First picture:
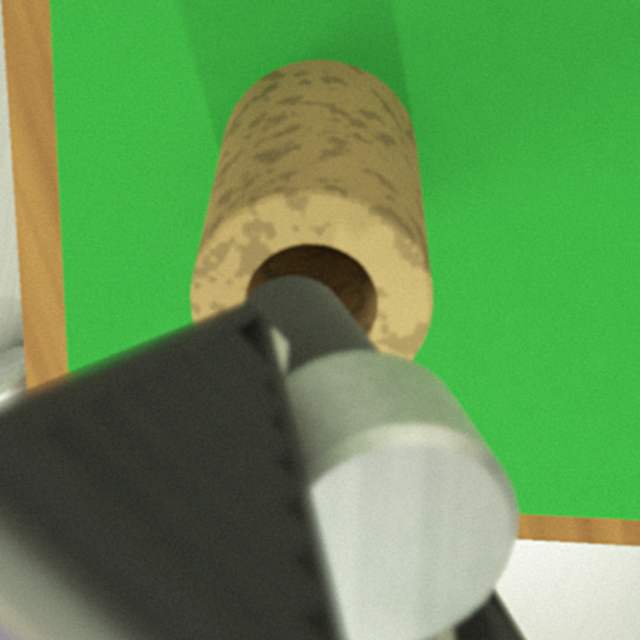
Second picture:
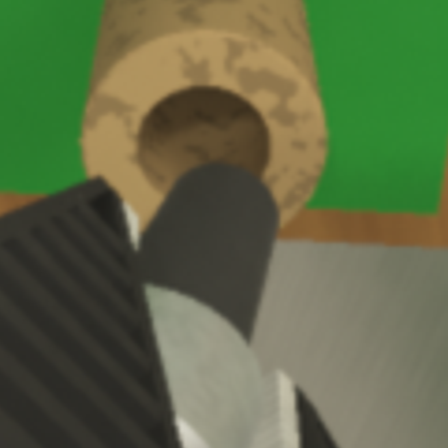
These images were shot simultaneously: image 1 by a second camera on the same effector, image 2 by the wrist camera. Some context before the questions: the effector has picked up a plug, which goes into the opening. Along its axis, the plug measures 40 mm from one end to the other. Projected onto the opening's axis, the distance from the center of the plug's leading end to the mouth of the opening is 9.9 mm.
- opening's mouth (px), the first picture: (311, 304)
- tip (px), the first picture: (288, 330)
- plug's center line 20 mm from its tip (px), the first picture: (335, 423)
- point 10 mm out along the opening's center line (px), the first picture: (308, 350)
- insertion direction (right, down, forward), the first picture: [0.03, -0.51, 0.86]
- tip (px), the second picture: (223, 212)
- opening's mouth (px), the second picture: (203, 147)
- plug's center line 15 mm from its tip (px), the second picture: (185, 301)
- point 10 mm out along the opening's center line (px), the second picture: (203, 193)
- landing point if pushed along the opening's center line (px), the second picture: (221, 167)
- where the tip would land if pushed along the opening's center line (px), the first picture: (292, 285)
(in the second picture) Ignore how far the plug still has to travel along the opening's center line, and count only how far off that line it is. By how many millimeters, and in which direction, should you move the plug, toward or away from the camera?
2.3 mm toward the camera
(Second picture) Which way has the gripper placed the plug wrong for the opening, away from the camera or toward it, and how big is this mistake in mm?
Away from the camera, 2.3 mm.
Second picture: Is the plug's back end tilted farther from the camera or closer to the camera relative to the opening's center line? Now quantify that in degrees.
4° farther
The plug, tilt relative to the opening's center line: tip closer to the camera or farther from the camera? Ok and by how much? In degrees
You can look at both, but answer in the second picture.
4° closer
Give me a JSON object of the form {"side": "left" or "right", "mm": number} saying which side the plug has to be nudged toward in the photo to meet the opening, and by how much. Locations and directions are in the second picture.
{"side": "left", "mm": 1.9}
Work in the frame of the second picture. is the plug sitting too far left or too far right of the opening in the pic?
too far right
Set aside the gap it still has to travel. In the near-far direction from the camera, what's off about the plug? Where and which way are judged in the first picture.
It's too near the camera.
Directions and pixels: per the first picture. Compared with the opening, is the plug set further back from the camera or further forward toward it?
Further forward
